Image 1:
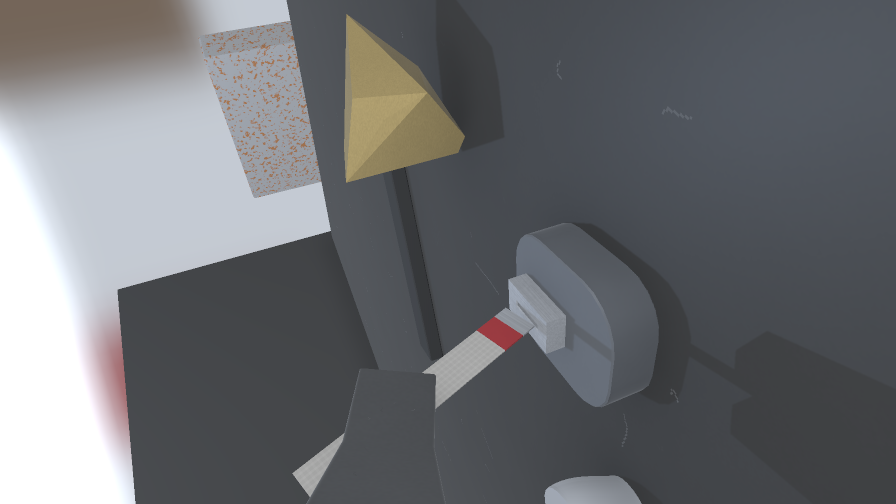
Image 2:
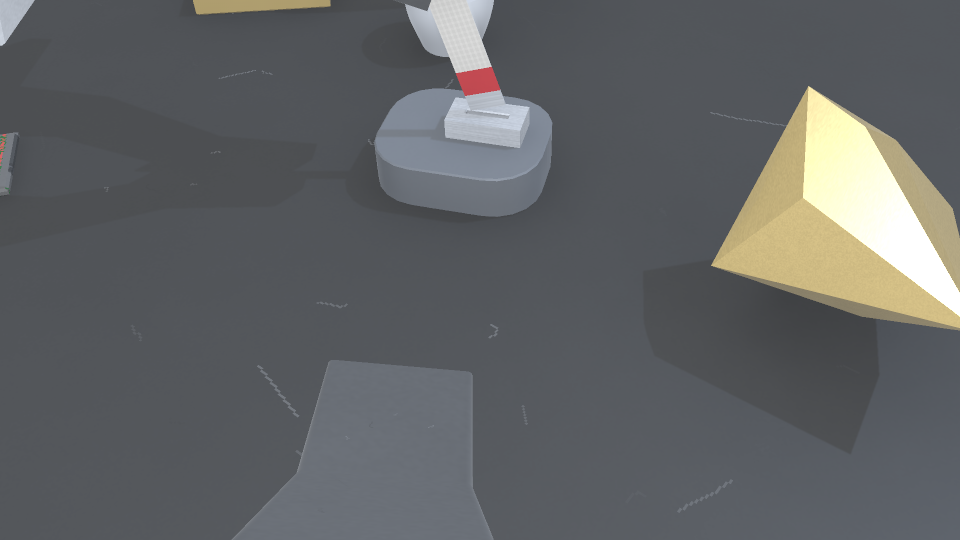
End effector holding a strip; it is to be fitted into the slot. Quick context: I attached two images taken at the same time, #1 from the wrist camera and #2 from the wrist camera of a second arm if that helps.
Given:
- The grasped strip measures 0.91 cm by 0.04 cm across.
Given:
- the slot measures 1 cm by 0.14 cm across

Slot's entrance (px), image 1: (526, 315)
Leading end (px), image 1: (519, 317)
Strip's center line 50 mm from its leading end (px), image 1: (346, 456)
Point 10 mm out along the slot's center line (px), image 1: (488, 328)
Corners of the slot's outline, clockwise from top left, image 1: (516, 301), (537, 325), (537, 330), (516, 305)
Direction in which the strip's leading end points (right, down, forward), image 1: [0.73, -0.48, 0.48]
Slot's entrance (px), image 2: (487, 113)
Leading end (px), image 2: (488, 107)
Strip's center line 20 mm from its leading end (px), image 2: (458, 30)
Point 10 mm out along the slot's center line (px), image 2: (486, 77)
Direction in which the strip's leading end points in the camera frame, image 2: [0.34, 0.76, 0.55]
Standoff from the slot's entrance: 2 mm
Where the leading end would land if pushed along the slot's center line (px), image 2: (488, 113)
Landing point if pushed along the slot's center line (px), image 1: (526, 314)
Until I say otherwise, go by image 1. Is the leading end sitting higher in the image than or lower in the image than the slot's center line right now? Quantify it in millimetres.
0 mm
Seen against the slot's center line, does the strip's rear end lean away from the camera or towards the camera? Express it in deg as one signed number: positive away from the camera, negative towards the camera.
-12.0
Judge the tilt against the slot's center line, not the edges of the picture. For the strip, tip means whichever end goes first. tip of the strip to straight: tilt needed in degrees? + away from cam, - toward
-12.0°
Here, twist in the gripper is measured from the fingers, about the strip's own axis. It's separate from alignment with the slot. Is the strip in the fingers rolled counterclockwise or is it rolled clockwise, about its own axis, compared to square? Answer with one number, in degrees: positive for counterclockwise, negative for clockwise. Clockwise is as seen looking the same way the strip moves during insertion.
0.7
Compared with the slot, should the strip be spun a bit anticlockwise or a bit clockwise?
anticlockwise
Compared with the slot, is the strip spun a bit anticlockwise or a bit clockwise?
clockwise
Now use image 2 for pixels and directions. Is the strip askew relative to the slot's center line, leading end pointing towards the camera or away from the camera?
Towards
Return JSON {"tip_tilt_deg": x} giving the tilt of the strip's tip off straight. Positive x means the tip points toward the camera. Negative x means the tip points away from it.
{"tip_tilt_deg": 9.0}
